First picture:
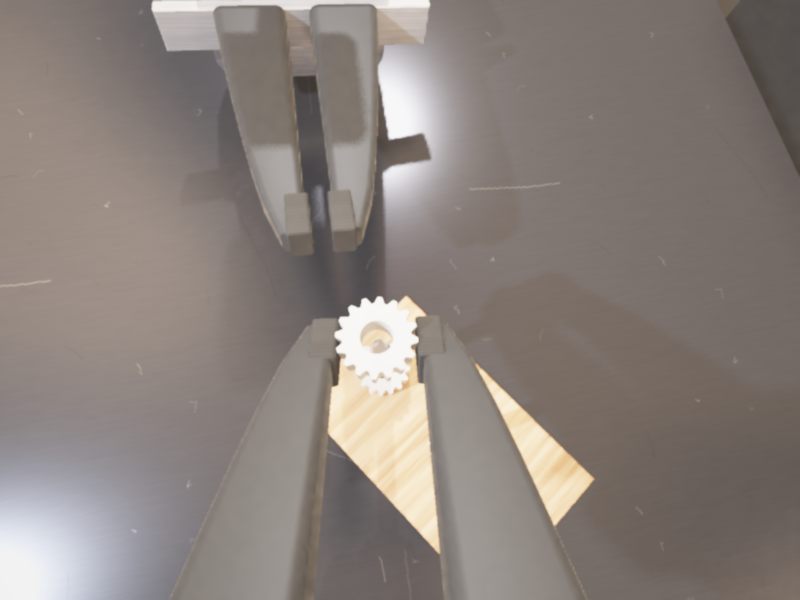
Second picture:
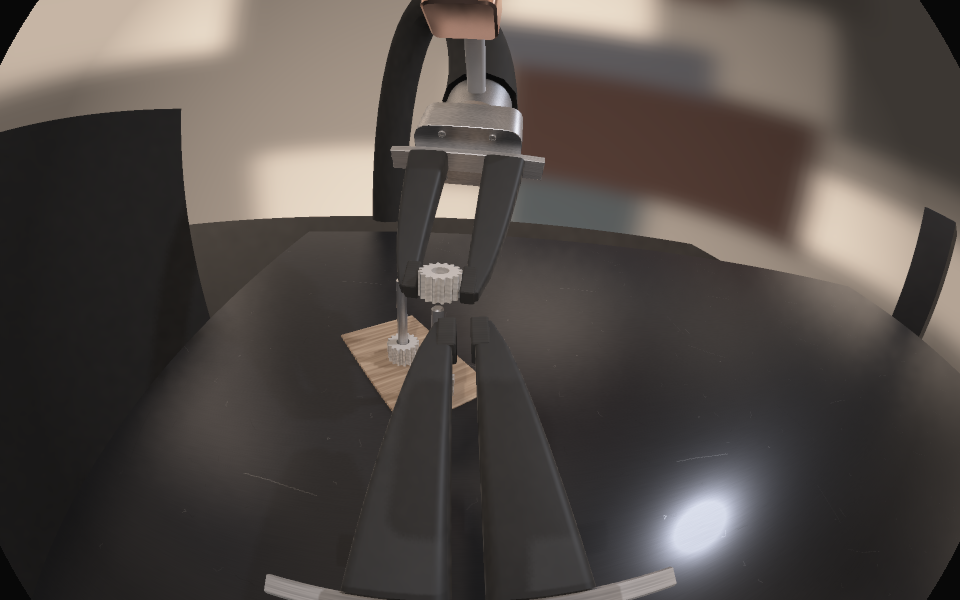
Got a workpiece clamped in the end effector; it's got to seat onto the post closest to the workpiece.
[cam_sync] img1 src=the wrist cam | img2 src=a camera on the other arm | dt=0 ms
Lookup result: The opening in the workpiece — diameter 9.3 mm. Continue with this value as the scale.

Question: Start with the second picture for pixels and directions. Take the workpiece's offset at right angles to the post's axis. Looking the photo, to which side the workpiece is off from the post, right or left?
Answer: Right
